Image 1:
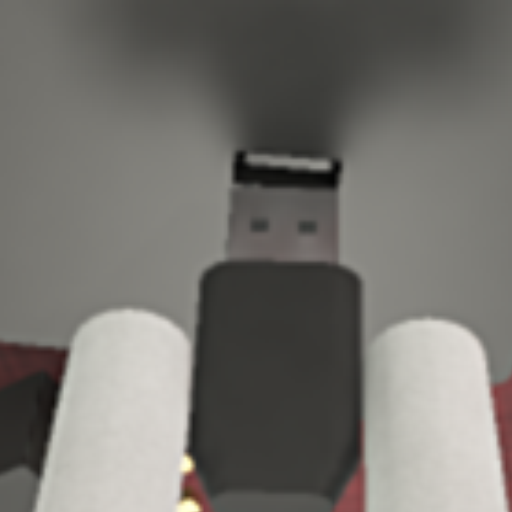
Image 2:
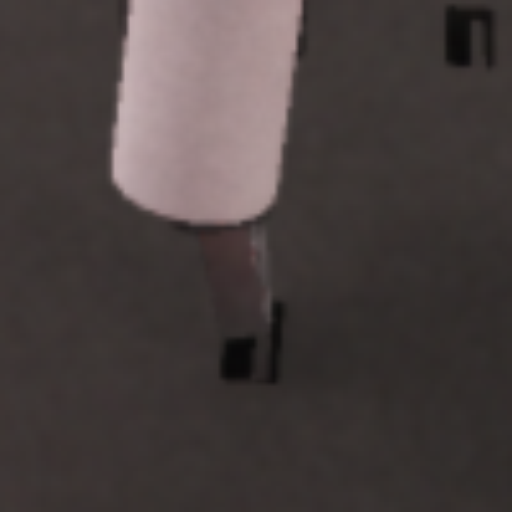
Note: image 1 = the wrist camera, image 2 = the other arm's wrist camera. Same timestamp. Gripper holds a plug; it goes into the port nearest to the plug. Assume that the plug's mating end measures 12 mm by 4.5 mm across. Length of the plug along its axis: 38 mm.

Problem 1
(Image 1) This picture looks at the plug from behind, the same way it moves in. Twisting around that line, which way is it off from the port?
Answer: Counterclockwise.

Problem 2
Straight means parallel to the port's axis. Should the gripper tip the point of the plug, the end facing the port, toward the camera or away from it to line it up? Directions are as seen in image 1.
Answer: Away from it

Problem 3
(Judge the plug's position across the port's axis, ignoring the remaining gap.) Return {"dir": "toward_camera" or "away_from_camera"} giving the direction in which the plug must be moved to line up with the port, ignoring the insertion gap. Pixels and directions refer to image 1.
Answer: {"dir": "toward_camera"}

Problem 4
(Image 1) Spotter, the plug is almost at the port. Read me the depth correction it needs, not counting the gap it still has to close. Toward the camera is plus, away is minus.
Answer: +1 mm
